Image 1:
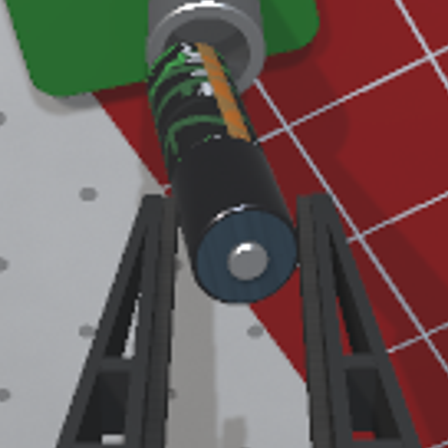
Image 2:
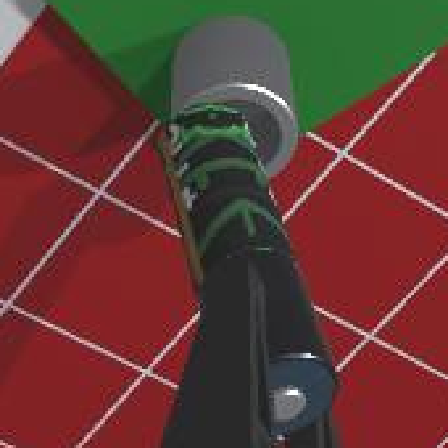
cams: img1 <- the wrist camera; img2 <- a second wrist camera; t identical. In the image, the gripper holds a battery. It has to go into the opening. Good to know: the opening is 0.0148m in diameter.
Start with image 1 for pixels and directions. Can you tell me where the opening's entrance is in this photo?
[206, 55]
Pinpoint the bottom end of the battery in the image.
[187, 80]
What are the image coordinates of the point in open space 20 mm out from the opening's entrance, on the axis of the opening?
[209, 128]
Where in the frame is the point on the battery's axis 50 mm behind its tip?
[246, 257]
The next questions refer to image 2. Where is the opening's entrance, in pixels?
[234, 138]
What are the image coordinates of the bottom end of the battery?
[203, 138]
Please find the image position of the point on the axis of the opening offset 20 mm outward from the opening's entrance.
[239, 221]
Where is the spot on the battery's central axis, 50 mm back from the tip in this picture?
[283, 399]
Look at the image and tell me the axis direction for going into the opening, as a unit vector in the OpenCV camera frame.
[-0.07, -0.42, 0.90]
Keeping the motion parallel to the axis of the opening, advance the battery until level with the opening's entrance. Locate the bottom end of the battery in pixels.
[203, 133]
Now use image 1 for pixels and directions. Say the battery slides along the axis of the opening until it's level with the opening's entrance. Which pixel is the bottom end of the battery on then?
[187, 75]
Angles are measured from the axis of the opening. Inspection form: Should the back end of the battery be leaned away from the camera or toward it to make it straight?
The back end should be leaned 8° away from the camera.
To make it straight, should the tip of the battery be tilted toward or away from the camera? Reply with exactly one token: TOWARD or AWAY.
TOWARD
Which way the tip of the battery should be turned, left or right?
It should be turned to the right.
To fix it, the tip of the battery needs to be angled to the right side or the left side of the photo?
It needs to be angled to the right side.
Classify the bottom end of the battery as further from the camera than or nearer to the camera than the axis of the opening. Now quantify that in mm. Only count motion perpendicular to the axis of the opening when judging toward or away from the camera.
Further, 4.0 mm
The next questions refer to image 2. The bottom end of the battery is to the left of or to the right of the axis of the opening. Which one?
Left
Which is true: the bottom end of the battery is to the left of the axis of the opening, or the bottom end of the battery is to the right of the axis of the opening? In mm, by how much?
Left, 4.9 mm
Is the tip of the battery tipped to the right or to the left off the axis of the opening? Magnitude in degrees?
Left, 11 degrees
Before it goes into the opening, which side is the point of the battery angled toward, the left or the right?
It's angled toward the left.
